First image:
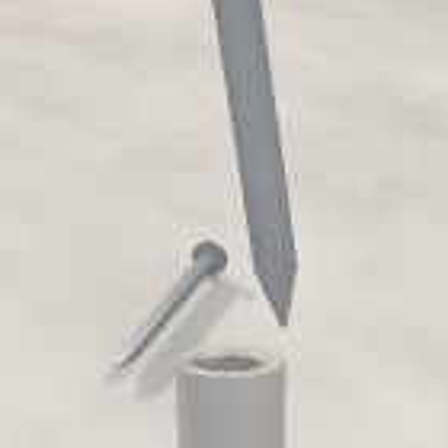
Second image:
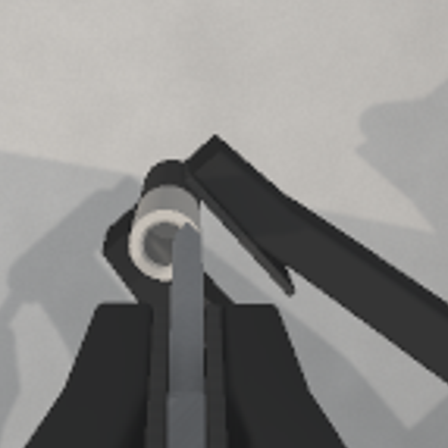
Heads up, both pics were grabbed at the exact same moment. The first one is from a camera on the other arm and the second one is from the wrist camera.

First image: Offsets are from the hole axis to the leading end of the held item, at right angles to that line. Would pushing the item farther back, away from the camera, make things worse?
Yes
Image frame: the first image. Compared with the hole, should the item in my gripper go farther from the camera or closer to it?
It should go closer to the camera.
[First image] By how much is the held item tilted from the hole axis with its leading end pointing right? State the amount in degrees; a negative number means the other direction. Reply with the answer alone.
8
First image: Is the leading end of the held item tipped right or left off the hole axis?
right
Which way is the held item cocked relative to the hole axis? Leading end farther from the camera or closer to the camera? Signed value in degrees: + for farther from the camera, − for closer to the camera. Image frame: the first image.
9
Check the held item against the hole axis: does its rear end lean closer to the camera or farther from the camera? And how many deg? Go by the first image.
closer, 9°
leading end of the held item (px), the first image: (283, 326)
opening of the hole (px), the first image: (230, 360)
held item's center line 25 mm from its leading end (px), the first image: (246, 67)
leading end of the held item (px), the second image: (187, 223)
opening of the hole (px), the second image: (165, 245)
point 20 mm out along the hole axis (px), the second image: (161, 283)
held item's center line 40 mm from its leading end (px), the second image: (186, 379)
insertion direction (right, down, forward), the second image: [0.01, -0.35, 0.94]
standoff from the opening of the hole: 3 mm
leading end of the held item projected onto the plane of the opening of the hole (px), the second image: (188, 218)
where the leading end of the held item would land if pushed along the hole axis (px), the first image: (283, 357)
